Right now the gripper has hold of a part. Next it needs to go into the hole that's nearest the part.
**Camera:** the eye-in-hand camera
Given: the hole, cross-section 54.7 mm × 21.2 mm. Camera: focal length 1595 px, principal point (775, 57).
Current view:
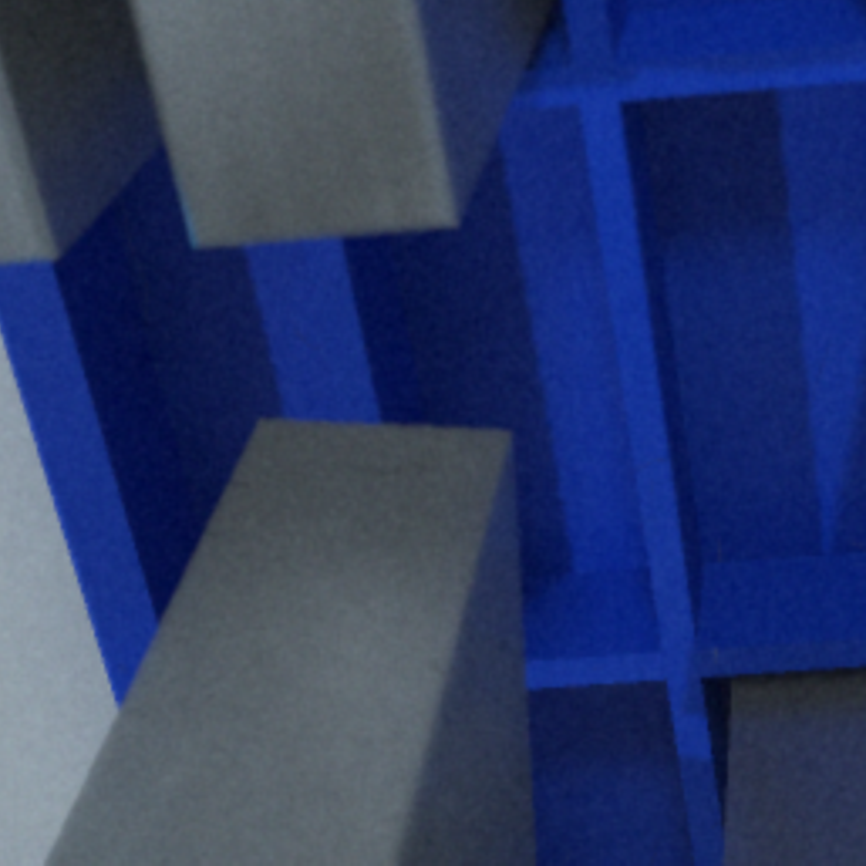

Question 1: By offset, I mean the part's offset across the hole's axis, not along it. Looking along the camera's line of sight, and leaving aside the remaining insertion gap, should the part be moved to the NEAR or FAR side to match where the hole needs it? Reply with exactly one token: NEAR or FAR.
NEAR
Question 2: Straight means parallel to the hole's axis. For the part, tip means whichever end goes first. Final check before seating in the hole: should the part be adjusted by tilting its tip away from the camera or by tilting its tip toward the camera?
It should be adjusted by tilting its tip 7° away from the camera.
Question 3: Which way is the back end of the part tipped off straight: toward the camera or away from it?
The back end is tipped away from the camera.
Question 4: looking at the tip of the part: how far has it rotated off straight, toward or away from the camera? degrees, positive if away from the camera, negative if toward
-7°
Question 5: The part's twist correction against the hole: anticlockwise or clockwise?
The twist correction is anticlockwise.
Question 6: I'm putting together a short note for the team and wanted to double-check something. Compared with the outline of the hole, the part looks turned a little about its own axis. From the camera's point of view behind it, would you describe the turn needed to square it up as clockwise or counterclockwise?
Counterclockwise
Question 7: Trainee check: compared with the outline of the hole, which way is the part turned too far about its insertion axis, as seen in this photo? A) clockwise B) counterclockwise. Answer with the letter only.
A
